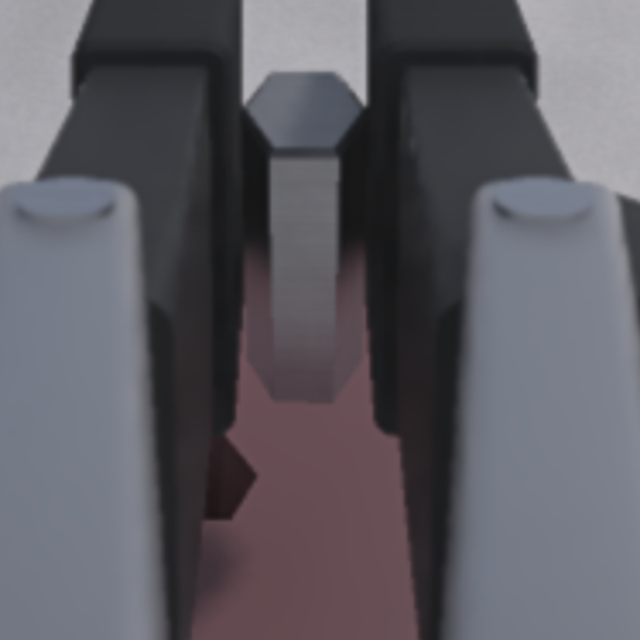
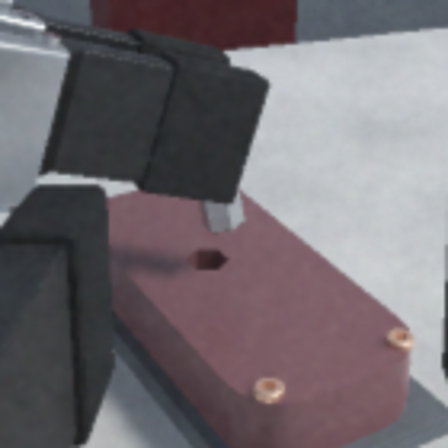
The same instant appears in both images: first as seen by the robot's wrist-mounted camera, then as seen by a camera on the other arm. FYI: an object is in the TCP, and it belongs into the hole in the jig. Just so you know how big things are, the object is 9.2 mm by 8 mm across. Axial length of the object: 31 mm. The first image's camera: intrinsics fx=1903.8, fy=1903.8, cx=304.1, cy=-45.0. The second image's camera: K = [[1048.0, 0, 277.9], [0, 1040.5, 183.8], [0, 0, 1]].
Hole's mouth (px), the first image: x=198, y=477
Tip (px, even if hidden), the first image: x=304, y=363
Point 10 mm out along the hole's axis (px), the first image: x=203, y=394
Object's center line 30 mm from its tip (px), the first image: x=304, y=113
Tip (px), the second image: x=224, y=224
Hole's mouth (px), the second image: x=207, y=259
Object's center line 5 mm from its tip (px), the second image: x=220, y=204
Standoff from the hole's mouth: 13 mm
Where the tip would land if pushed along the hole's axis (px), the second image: x=224, y=275
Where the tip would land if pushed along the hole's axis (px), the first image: x=292, y=474

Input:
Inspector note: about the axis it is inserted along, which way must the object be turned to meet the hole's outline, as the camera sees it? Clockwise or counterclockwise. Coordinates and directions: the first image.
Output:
counterclockwise

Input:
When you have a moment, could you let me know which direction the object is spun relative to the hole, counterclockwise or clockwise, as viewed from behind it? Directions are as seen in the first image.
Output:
Clockwise

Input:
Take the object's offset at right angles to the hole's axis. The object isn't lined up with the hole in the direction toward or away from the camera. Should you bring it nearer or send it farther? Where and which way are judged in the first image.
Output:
Nearer

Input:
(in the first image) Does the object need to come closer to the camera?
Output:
Yes.

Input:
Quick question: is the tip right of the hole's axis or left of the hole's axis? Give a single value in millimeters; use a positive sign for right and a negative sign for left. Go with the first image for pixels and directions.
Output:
+8

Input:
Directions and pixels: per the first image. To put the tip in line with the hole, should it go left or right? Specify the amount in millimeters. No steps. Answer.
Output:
Left, 8 mm

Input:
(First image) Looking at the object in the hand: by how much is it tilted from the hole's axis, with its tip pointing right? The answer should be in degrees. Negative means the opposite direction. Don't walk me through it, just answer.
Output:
+4

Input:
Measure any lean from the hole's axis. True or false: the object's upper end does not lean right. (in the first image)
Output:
true

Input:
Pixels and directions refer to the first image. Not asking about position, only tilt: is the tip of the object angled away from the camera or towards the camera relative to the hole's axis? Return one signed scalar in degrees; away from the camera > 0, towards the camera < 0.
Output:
+9

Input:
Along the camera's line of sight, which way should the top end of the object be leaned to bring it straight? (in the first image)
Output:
Away from the camera
